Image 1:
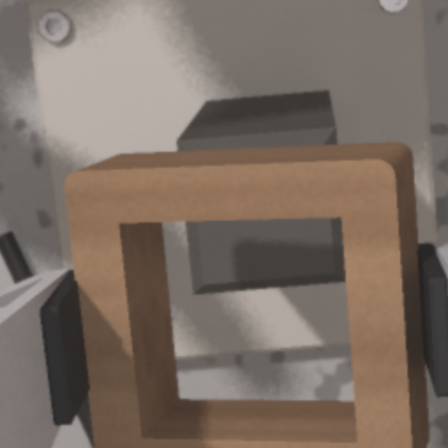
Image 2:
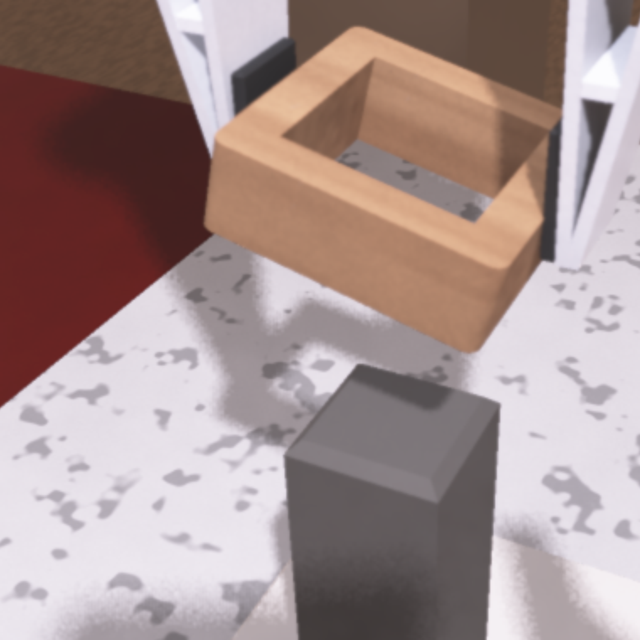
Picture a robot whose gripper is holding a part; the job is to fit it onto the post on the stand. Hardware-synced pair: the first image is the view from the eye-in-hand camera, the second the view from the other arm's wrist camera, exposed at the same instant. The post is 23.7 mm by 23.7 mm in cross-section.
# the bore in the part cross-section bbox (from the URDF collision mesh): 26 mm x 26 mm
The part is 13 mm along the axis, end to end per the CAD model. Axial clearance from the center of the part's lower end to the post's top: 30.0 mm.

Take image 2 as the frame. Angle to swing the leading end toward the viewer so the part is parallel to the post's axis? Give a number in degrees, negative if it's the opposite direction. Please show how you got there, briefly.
If it were straight, the part would be seen about 61° from end-on
It's seen about 55° from end-on
Its tail end leans 61 - 55 = 6° toward the viewer, so its leading end points away from the viewer
So: +6
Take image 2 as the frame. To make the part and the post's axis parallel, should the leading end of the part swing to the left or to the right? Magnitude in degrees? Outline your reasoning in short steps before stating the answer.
Leading end at (399, 217)
10 mm back along its center line: (415, 154)
If it were straight, that would be at (398, 148)
The difference has a component of 16.4 px to the right
At about 7.91 px/mm, that's 16.4 / 7.91 = 2.1 mm
Its tail end leans asin(2.1 / 10) = 12° that way, so its leading end points to the left
So: 12° right
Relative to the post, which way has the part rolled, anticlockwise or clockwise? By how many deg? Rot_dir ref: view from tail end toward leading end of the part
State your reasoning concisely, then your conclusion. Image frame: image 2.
Across its leading end, its midline runs from (274, 161) to (531, 278)
Matched to the post, that would run from (274, 161) to (531, 277)
So it's rolled about 1° clockwise
So: 1° clockwise
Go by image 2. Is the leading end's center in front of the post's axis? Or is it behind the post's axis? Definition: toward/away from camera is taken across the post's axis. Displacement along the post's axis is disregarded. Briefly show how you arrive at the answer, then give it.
Leading end at (399, 217), post at (394, 417)
Gap along the axis ≈ 30.0 mm
Pushed straight on, it lands at (399, 397)
Its miss has a component of 20.6 px away from the viewer
Scale that way ≈ 4.29 px/mm
Offset = 20.6 / 4.29 = 4.8 mm
So: behind
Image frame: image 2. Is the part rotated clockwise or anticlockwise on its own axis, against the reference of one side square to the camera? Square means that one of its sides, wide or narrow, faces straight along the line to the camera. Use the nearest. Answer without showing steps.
clockwise
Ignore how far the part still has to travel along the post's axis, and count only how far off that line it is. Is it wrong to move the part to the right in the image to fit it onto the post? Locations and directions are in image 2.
Yes
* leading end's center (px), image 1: (268, 300)
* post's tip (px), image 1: (263, 214)
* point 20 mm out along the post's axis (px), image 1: (258, 246)
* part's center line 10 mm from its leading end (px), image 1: (245, 324)
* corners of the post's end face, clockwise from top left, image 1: (189, 154), (324, 143), (335, 273), (203, 284)
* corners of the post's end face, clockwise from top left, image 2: (362, 363), (483, 396), (430, 478), (301, 439)
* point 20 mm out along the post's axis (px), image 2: (393, 301)
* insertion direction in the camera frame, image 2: [0.04, 0.81, 0.59]
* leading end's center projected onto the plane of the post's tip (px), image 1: (274, 244)
